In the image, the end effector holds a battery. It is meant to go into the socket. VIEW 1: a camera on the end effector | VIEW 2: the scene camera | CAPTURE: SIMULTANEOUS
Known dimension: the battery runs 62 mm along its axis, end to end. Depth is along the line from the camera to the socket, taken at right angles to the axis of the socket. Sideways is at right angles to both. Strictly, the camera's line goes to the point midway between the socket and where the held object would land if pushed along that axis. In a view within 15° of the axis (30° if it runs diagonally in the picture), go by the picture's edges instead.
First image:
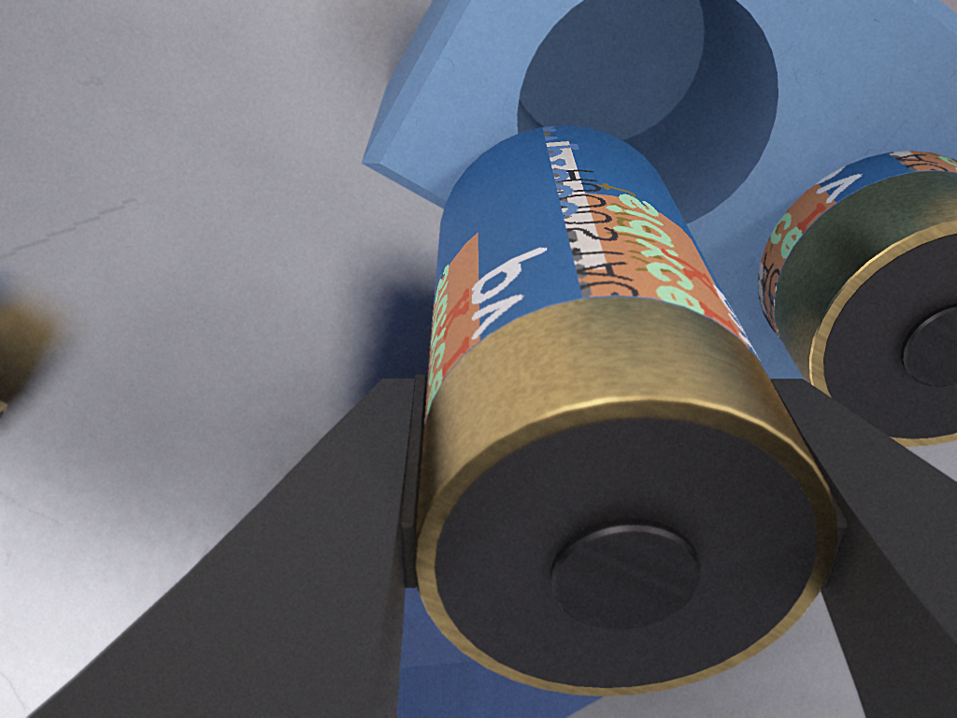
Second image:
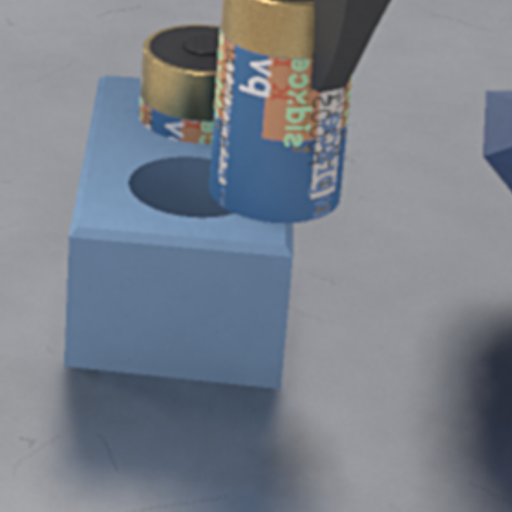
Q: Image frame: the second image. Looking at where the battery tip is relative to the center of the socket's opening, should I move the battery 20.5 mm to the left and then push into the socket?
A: Yes. It's already straight, so go ahead.
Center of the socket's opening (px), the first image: (646, 116)
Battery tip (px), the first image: (556, 240)
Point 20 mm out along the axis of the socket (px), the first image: (679, 170)
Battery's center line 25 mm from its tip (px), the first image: (574, 332)
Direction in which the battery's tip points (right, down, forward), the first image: [0.00, -0.54, 0.84]
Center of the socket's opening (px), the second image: (193, 186)
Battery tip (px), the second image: (274, 192)
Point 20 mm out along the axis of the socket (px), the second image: (197, 118)
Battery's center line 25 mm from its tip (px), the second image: (281, 107)
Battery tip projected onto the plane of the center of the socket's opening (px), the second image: (274, 193)
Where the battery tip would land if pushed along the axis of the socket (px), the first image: (556, 240)
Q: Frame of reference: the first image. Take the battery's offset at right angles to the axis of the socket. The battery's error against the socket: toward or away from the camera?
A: Away
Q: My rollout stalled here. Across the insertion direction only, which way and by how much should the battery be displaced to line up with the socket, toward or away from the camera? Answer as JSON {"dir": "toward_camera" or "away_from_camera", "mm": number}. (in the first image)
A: {"dir": "toward_camera", "mm": 11.9}
